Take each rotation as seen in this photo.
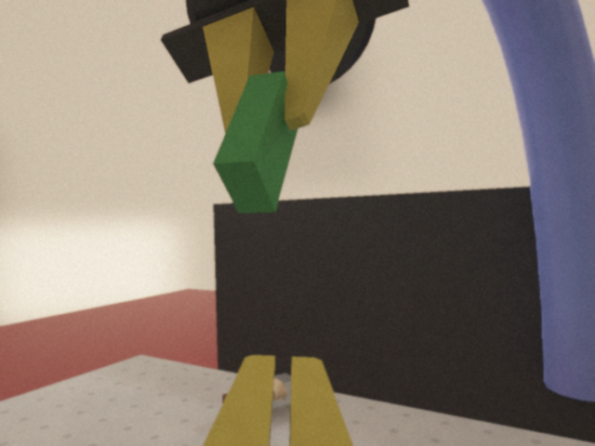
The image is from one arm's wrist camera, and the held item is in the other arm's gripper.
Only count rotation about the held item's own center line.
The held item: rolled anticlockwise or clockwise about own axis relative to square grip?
clockwise
